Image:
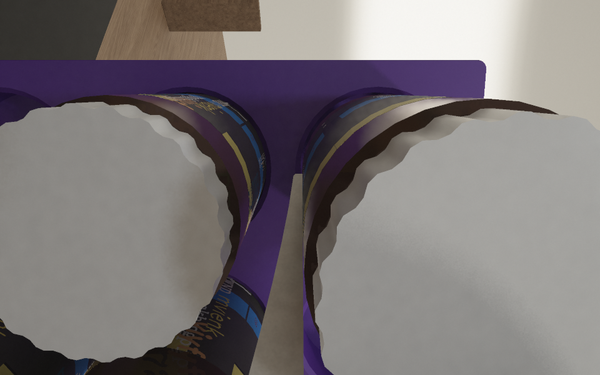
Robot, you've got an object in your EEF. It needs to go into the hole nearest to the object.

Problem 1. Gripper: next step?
It's lined up and straight, so push it straight in.
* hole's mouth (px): (375, 169)
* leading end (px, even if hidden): (377, 171)
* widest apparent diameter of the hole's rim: 152 px
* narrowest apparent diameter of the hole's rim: 146 px
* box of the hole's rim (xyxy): [301, 93, 450, 240]
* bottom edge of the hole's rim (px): (373, 240)
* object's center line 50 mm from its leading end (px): (407, 203)
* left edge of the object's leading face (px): (307, 171)
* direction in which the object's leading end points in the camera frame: [0.00, -0.21, 0.98]
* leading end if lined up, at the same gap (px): (377, 170)
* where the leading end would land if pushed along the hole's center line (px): (375, 169)
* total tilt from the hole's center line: 0°
